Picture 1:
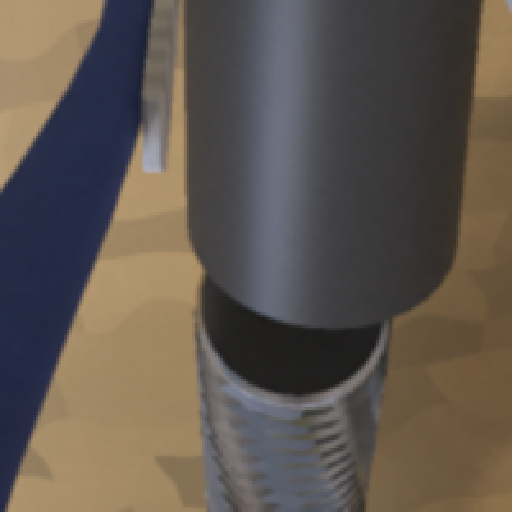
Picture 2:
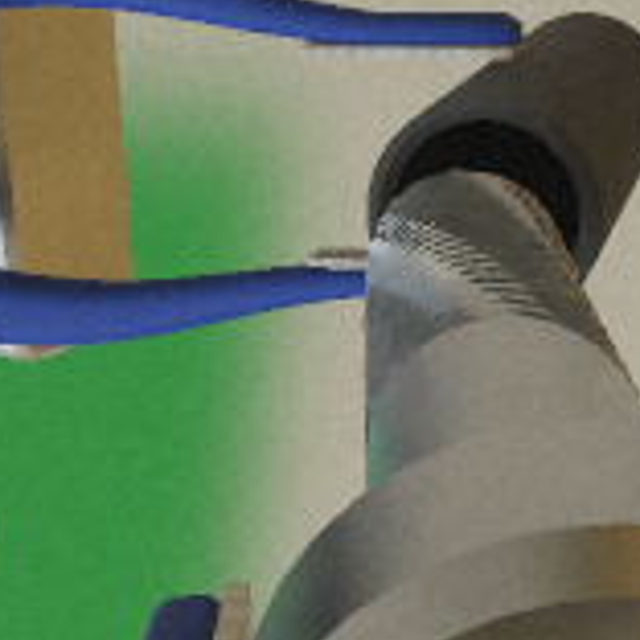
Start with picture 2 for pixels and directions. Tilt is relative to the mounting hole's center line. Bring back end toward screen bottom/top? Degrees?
Toward screen bottom, 2°
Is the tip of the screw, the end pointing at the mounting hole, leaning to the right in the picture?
No
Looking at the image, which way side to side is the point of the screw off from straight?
Left
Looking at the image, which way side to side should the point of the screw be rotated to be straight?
Right
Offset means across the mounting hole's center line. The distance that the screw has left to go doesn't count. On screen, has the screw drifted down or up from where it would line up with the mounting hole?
Down
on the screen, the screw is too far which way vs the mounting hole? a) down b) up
a
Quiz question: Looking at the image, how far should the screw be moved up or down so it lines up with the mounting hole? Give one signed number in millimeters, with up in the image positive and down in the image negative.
+2.5 mm
